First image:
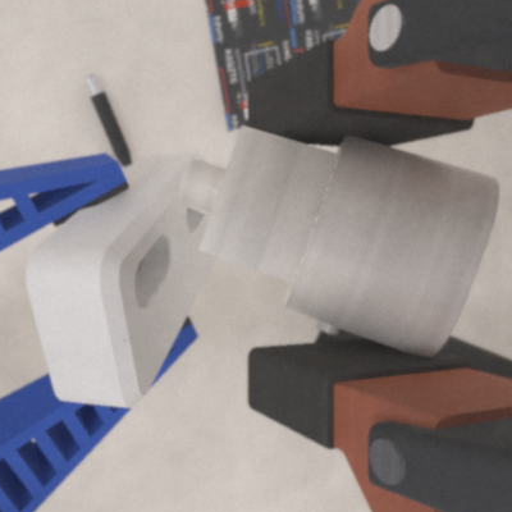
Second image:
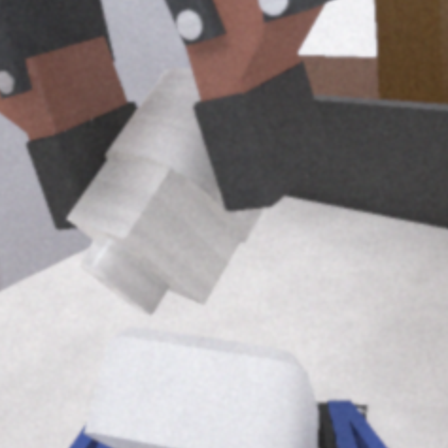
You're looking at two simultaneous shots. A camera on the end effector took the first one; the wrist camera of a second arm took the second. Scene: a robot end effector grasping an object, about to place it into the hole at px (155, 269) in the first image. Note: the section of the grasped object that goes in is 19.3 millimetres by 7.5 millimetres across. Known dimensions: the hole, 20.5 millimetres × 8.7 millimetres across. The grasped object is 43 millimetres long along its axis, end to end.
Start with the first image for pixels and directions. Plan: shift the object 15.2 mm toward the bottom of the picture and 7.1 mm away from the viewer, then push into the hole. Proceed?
Not yet. Swing the object's tail end 19° toward the top of the picture and 7° toward the viewer, pivoting on its leading end. Twist it 28° anticlockwise, as seen from its tail end. Then make that move, and push it straight in.
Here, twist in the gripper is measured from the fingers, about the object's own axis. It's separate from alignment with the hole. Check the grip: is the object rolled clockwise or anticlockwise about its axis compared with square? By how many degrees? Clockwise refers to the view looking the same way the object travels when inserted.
2° clockwise
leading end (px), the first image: (191, 185)
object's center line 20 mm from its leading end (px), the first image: (304, 221)
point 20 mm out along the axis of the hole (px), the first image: (260, 271)
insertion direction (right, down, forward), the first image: [-0.94, 0.00, 0.34]
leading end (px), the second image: (115, 291)
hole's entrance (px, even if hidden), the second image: (192, 358)
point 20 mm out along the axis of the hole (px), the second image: (213, 250)
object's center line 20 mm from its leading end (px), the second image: (172, 203)
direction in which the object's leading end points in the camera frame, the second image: [-0.50, 0.77, -0.38]
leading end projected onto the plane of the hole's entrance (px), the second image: (102, 343)
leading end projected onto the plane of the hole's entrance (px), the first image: (140, 186)
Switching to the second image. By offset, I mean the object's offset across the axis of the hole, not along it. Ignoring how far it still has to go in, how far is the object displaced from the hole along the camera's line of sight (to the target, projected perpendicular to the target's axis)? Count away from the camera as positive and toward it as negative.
+4.6 mm
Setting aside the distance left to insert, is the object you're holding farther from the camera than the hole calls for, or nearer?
Farther
